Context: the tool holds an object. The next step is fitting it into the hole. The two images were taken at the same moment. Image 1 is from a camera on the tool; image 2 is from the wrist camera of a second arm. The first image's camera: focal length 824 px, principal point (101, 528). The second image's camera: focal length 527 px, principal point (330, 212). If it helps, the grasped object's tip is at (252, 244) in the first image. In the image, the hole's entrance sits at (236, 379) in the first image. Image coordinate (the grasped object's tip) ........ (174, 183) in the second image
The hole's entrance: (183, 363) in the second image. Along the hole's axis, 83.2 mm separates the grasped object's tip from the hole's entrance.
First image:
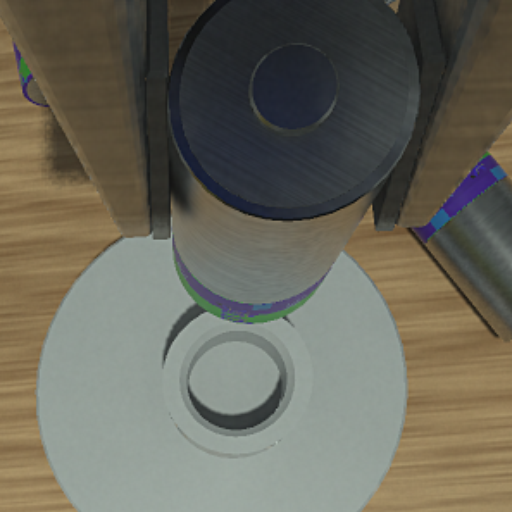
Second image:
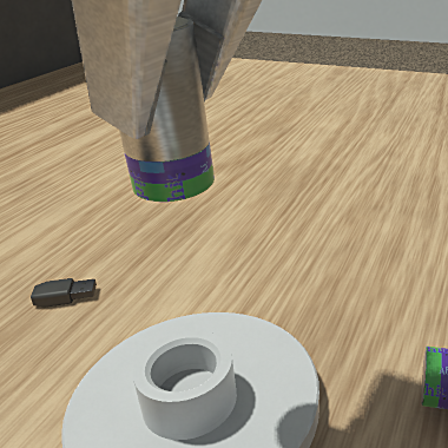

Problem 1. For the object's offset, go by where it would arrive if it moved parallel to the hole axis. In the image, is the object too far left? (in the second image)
No

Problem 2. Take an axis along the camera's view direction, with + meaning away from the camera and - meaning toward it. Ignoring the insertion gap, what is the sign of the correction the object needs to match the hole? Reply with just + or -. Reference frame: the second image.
+

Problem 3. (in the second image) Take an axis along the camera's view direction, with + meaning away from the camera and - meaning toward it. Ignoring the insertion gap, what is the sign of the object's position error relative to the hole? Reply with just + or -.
-

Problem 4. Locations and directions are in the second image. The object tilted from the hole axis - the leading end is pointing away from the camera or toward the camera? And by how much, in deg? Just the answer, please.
Away, 1 degree

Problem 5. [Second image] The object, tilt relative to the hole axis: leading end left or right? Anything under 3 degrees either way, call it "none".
none

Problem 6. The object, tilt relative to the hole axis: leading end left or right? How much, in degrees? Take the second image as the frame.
Right, 1 degree

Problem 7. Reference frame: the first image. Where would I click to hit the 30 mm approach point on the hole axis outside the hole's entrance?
(241, 359)

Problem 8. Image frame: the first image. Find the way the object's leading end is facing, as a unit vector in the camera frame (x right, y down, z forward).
[0.10, -0.03, 0.99]

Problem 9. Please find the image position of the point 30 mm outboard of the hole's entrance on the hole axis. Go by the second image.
(172, 305)

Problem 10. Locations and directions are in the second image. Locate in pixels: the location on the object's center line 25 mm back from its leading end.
(161, 109)

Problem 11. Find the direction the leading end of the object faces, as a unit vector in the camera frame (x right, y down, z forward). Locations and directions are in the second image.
[0.01, 0.86, 0.51]

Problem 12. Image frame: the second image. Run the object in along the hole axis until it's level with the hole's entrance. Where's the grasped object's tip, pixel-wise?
(204, 368)

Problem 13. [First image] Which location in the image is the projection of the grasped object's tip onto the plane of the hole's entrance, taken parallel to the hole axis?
(234, 342)
